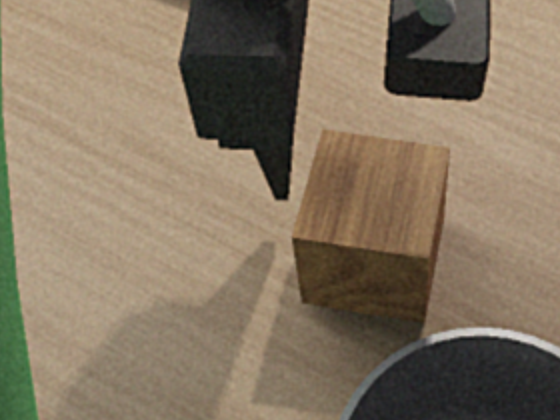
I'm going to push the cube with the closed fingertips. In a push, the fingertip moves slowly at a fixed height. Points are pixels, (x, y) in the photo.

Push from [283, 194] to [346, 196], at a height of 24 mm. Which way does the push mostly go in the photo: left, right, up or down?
right

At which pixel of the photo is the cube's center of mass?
[374, 227]

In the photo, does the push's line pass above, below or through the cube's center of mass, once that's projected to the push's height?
Above it

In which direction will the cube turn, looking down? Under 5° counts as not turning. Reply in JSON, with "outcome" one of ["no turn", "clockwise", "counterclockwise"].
{"outcome": "clockwise"}
